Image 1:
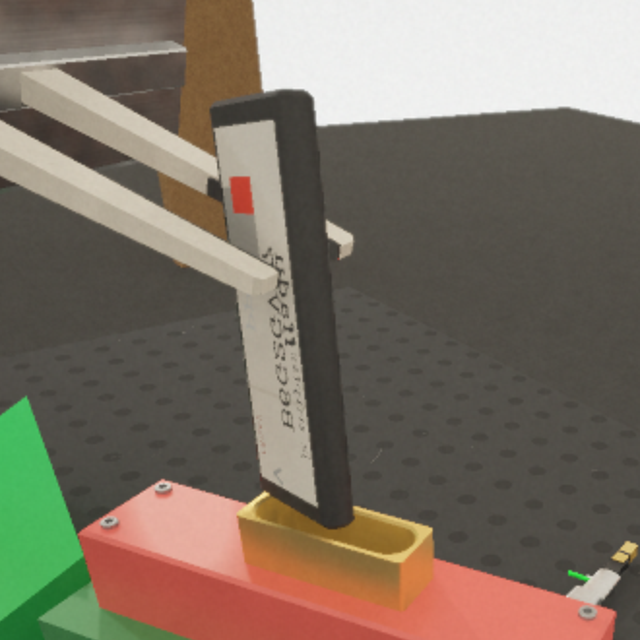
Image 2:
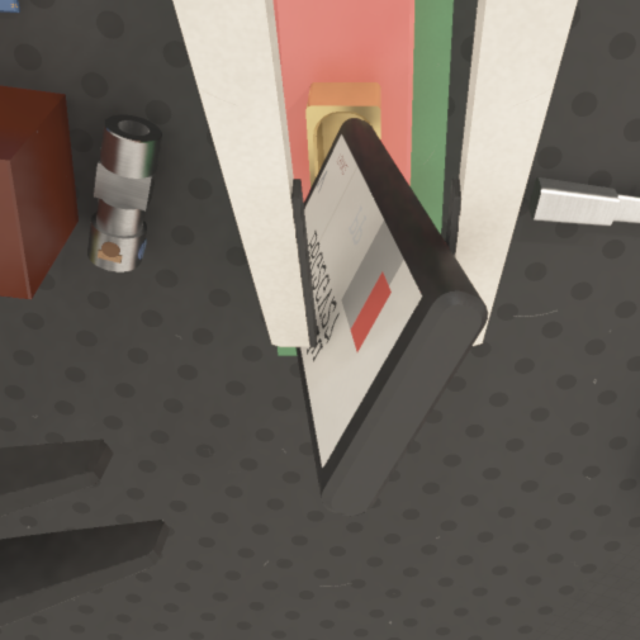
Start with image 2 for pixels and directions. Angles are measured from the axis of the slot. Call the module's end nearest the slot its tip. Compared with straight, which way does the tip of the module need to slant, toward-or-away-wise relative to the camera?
Toward the camera
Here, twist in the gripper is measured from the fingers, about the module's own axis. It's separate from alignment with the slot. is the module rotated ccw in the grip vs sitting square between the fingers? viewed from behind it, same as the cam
no
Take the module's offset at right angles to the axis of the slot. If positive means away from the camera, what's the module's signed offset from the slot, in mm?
-3.8 mm
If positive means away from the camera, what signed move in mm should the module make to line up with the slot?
+3.8 mm
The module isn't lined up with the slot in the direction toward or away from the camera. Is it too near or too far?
Too near
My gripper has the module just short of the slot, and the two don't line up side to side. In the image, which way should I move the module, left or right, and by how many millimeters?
Right, 4.8 mm
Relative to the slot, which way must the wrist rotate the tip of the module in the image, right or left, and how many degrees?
Right, 9 degrees
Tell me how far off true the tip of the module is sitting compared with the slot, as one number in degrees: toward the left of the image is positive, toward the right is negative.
9°
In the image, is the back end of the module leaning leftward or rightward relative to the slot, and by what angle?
Rightward, 9°
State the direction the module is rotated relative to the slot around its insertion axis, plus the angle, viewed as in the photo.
clockwise, 29°
